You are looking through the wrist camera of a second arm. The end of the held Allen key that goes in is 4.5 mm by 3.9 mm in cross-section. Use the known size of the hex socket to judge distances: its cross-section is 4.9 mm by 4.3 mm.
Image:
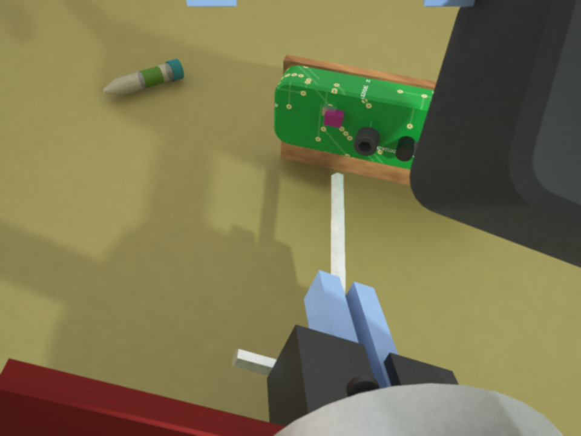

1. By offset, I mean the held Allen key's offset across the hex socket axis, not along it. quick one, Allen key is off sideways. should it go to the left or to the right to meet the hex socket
to the right
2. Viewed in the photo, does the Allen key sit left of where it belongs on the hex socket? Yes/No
Yes
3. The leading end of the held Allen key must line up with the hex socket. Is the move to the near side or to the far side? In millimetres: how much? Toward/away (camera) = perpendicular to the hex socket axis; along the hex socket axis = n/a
0.4 mm to the far side
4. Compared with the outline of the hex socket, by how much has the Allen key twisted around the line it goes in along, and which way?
Clockwise, 22°.
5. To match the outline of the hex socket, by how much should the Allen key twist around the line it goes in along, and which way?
Anticlockwise, 22°.
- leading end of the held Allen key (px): (337, 177)
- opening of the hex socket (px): (364, 146)
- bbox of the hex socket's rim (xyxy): [358, 141, 371, 152]
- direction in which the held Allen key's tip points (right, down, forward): [0.05, -0.71, 0.70]
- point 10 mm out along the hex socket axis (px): (359, 164)
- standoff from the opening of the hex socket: 20.3 mm
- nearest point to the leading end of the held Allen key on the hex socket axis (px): (352, 183)
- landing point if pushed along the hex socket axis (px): (350, 141)
